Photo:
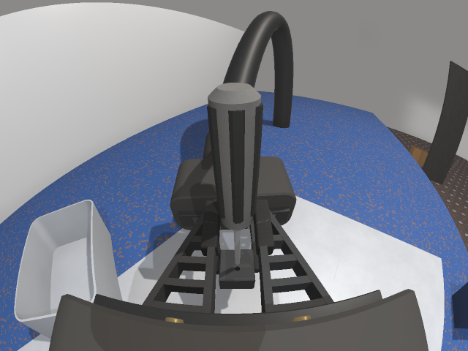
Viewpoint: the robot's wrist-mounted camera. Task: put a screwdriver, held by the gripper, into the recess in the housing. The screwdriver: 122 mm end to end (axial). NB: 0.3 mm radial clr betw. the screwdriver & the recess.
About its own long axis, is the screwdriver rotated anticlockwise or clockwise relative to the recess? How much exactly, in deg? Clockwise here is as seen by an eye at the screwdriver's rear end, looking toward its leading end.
Hard to tell from this view: probably between 40° clockwise and 15° anticlockwise. I'd look again from closer, or from another side.

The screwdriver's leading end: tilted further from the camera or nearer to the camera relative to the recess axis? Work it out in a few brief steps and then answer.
If it were straight, the screwdriver would be seen about 32° from end-on
It's seen about 24° from end-on
Its rear end leans 32 - 24 = 8° nearer to the camera, so its leading end points further from the camera
Final answer: Further

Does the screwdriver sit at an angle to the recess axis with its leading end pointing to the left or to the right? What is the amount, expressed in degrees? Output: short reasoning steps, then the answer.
Leading end at (237, 262)
50 mm back along its center line: (237, 225)
If it were straight, that would be at (238, 215)
The difference has a component of 1.1 px to the left
At about 1.81 px/mm, that's 1.1 / 1.81 = 0.6 mm
Its rear end leans asin(0.6 / 50) = 1° that way, so its leading end points to the right
Final answer: 1° right
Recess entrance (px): (237, 268)
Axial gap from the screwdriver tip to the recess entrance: 7.0 mm
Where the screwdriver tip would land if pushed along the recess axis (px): (237, 267)
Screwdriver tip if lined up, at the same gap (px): (237, 264)
